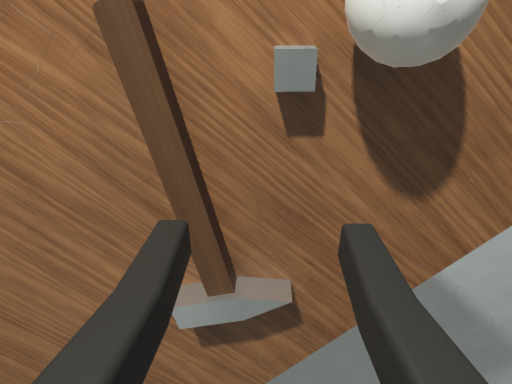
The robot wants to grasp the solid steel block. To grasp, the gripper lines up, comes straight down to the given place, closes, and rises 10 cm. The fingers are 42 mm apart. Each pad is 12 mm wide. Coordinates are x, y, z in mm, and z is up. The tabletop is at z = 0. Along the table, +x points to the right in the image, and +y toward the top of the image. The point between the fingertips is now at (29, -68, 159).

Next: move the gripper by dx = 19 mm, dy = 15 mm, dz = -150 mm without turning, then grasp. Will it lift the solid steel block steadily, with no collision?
Yes

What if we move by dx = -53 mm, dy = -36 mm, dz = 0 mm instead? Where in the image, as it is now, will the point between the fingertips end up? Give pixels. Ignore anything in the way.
(105, 324)

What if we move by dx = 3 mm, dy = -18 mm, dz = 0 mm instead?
(272, 288)
